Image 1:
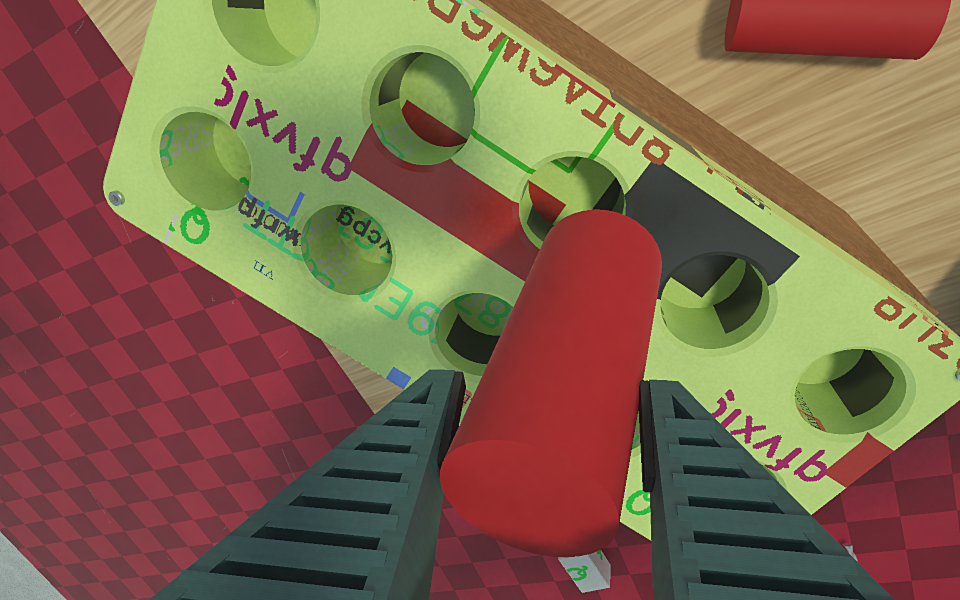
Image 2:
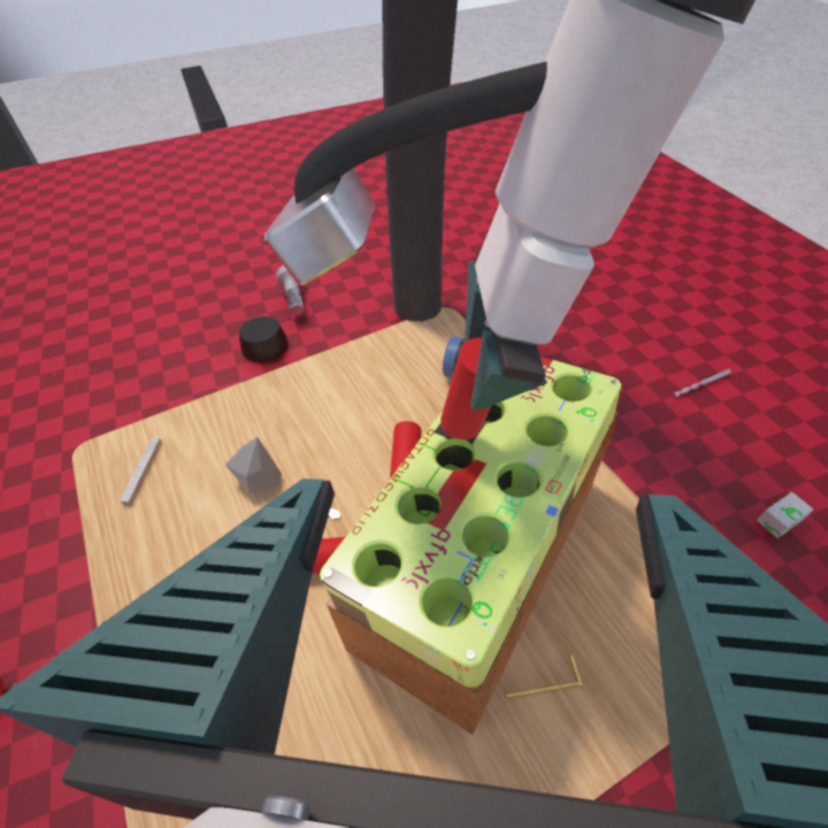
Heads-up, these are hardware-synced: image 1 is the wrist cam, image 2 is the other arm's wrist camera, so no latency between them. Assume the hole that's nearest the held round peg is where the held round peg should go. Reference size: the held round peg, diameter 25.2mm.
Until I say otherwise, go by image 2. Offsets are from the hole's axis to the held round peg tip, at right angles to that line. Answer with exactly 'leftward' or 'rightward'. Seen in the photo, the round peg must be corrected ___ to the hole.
leftward
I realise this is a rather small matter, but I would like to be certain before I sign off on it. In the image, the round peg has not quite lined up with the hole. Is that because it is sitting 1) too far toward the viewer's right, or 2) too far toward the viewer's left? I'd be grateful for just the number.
1
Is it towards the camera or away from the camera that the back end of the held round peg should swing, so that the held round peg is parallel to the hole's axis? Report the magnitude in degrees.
away, 10°
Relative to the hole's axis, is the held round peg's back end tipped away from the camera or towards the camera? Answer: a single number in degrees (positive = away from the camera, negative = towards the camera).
-10
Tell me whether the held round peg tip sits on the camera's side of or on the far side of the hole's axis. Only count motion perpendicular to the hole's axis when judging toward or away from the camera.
far side
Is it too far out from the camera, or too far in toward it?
Too far out from the camera, 6.8 mm.
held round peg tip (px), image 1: [599, 262]
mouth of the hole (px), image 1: [571, 211]
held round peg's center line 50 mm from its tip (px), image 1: [542, 446]
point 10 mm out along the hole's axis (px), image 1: [570, 223]
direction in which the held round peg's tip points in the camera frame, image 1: [0.32, -0.60, 0.74]
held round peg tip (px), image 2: [461, 422]
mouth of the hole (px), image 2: [454, 452]
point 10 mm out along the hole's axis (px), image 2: [453, 442]
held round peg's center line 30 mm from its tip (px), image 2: [471, 392]
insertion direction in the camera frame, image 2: [0.11, 0.68, 0.73]
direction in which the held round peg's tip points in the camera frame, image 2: [-0.13, 0.55, 0.83]
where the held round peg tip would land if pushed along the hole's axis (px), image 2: [462, 443]
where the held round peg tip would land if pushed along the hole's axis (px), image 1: [598, 233]
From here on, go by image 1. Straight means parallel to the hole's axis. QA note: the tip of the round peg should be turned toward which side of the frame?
Left
